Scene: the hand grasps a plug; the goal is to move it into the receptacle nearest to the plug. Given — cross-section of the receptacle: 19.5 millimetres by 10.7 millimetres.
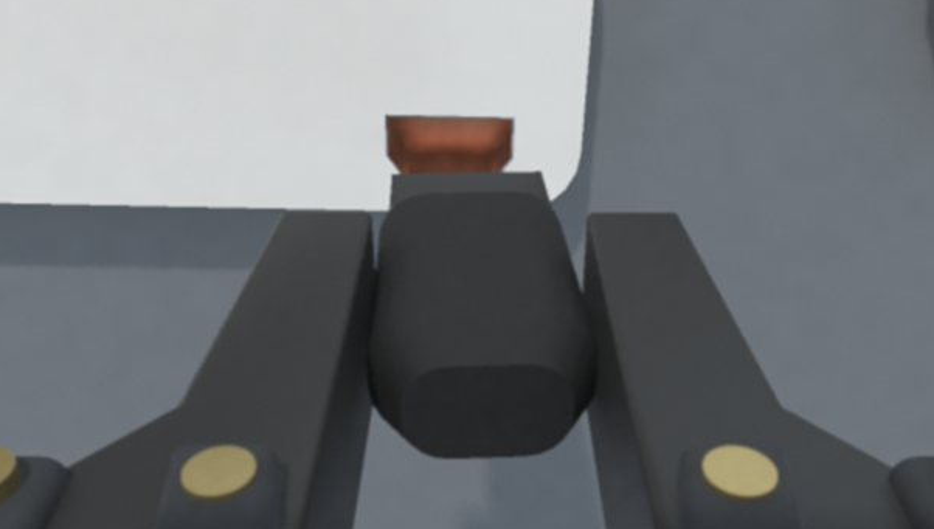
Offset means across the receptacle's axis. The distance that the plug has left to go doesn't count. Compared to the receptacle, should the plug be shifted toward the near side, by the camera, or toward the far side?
Toward the far side, 3.6 mm.
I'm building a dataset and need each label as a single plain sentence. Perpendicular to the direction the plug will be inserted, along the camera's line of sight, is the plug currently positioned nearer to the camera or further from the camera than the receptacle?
It is positioned nearer to the camera.
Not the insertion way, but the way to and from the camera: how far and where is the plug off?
3.6 mm too close to the camera
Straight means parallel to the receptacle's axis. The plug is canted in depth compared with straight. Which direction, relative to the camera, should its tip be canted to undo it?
Toward the camera
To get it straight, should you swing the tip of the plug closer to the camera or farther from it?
closer
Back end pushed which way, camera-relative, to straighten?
Away from the camera.
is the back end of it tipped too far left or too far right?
right
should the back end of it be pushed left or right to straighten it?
left
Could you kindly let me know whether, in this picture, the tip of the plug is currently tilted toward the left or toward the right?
The tip is tilted toward the left.
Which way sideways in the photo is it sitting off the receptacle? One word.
right
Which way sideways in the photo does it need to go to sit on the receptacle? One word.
left
